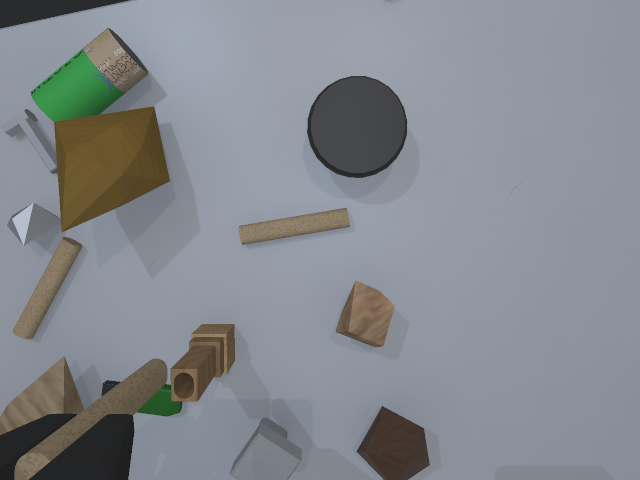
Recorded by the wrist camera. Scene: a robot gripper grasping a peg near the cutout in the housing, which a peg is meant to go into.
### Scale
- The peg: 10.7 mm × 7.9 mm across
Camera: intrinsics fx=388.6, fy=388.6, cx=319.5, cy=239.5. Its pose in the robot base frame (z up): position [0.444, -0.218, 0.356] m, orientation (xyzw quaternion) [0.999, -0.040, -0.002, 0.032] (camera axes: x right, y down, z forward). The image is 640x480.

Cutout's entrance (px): (183, 385)
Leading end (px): (156, 373)
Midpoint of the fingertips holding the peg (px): (93, 420)
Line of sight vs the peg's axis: 29 deg
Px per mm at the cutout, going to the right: 2.4
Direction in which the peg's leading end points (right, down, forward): [0.00, -0.02, 1.00]
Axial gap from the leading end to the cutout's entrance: 25.1 mm
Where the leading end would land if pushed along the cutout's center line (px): (181, 349)
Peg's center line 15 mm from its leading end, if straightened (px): (136, 392)
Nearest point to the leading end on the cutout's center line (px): (159, 416)
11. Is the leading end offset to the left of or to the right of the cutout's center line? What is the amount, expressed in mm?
0.6 mm left
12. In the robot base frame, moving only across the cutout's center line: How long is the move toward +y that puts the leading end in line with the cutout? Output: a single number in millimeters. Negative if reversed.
-15.8
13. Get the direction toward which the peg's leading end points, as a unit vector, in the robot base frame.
[0.00, -0.05, -1.00]
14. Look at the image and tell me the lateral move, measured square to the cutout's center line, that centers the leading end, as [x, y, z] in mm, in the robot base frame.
[-0.7, -15.8, 0.0]
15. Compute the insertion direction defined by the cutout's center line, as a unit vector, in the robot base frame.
[0.00, 0.00, -1.00]
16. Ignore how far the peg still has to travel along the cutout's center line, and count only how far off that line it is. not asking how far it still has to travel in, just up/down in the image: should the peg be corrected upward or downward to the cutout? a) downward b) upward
a
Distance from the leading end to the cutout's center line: 15.9 mm
